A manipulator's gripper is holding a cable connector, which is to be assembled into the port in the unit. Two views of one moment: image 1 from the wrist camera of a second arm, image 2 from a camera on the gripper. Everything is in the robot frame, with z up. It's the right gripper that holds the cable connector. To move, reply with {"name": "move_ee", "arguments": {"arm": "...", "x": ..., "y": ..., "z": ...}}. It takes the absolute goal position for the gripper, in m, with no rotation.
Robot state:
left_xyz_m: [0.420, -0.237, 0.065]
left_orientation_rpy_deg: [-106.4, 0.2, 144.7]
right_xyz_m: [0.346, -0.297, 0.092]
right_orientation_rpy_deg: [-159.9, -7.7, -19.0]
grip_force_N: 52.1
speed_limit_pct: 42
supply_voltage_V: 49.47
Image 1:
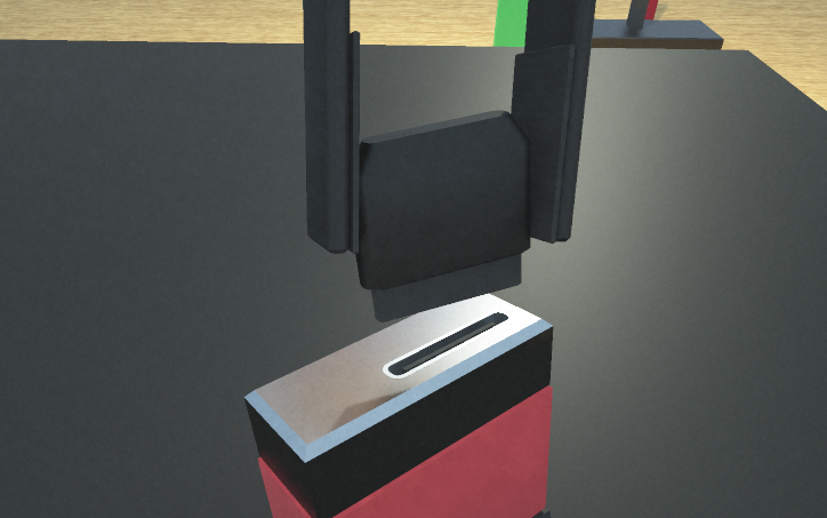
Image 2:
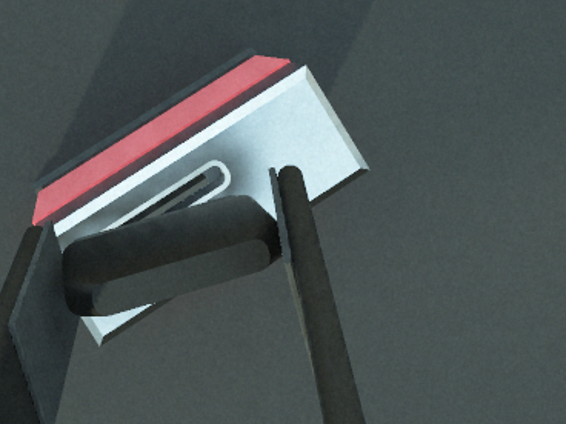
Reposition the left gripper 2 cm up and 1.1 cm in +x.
{"name": "move_ee", "arguments": {"arm": "left", "x": 0.431, "y": -0.237, "z": 0.085}}

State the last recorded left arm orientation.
[-106.4, 0.2, 144.7]
